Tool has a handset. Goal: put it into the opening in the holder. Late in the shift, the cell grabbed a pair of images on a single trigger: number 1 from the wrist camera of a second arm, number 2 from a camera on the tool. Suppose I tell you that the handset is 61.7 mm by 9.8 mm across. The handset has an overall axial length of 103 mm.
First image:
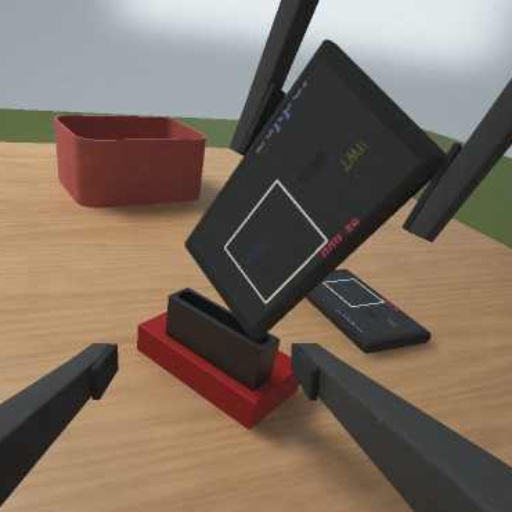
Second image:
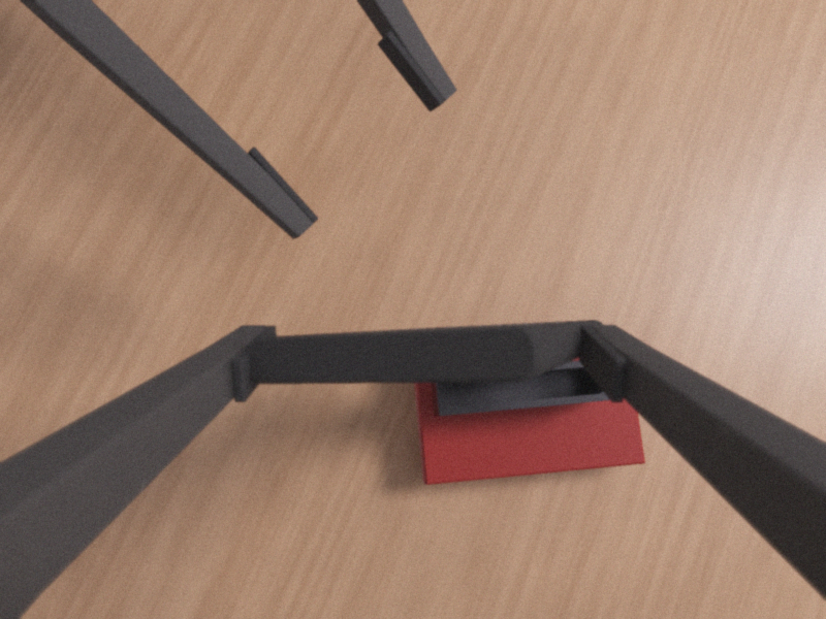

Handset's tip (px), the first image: [221, 288]
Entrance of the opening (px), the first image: [221, 315]
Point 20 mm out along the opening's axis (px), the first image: [227, 284]
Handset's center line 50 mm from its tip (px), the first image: [286, 213]
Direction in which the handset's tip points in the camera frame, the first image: [-0.49, 0.56, 0.67]
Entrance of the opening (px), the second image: [526, 386]
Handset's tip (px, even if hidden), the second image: [513, 338]
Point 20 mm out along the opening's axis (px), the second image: [539, 383]
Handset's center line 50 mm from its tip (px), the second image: [465, 344]
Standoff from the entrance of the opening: 27 mm
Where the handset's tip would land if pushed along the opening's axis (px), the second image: [499, 346]
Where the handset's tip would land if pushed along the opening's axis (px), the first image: [214, 333]

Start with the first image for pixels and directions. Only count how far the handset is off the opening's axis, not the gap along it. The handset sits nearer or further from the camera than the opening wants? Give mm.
Nearer, 18 mm.

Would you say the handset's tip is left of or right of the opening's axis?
Left

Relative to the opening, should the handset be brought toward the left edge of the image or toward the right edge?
It should be brought toward the right edge.

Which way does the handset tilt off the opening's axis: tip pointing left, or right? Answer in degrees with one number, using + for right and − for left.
-25.3

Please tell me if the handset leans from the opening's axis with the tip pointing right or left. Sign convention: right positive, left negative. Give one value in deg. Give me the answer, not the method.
-25.3

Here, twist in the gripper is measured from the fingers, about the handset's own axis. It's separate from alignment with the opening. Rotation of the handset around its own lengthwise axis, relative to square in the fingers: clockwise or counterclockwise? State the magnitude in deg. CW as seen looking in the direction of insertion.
Counterclockwise, 2.9 deg

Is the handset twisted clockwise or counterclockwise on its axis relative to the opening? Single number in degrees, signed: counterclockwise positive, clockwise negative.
-3.9

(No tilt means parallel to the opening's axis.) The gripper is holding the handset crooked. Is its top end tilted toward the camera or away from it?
toward

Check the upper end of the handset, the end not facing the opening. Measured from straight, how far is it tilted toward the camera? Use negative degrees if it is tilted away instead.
10.9°

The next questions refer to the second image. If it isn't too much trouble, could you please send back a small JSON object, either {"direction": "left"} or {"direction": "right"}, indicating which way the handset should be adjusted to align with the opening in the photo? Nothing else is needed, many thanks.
{"direction": "right"}

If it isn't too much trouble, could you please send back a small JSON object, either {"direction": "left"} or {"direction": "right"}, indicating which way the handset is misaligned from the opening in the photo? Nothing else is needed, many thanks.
{"direction": "left"}
